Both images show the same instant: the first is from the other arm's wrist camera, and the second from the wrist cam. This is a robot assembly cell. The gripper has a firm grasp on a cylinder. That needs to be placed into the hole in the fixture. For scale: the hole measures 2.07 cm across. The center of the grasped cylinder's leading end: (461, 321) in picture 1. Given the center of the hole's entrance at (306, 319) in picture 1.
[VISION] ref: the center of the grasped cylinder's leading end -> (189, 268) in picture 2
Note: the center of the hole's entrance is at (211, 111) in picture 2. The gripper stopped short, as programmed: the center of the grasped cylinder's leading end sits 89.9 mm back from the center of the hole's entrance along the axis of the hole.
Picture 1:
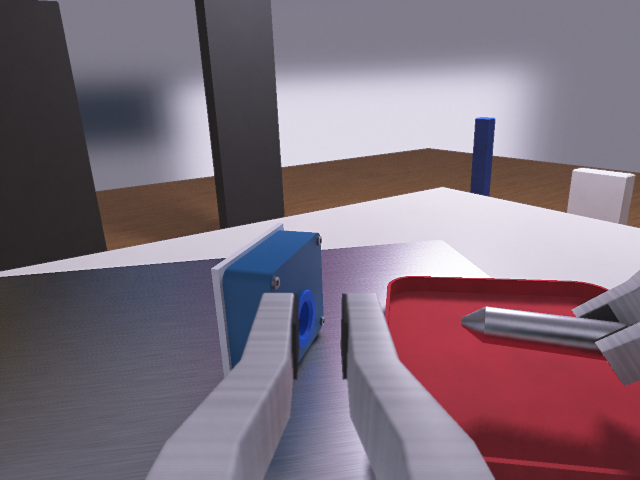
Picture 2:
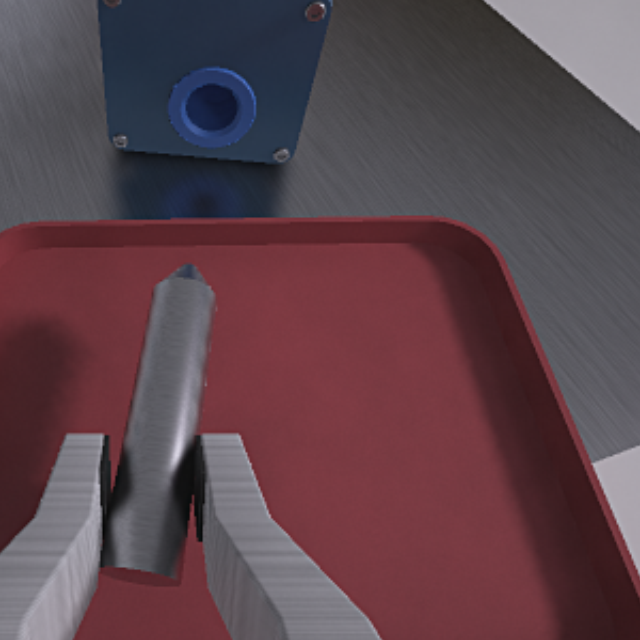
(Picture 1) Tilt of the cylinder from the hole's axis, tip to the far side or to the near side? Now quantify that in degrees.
far side, 1 degree

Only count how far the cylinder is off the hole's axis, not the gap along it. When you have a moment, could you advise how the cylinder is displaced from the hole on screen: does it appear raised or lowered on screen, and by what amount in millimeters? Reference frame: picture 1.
Raised, 9.3 mm

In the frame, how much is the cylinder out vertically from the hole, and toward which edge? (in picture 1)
9.3 mm, toward the top edge

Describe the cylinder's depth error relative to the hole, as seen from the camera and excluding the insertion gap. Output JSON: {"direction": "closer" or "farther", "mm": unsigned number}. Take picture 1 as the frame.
{"direction": "closer", "mm": 5.3}
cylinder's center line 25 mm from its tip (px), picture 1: (511, 328)
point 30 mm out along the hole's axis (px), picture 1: (353, 325)
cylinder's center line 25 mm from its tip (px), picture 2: (177, 337)
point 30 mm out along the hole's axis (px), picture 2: (204, 162)
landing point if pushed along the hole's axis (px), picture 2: (213, 86)
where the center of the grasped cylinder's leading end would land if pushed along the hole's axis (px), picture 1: (305, 303)
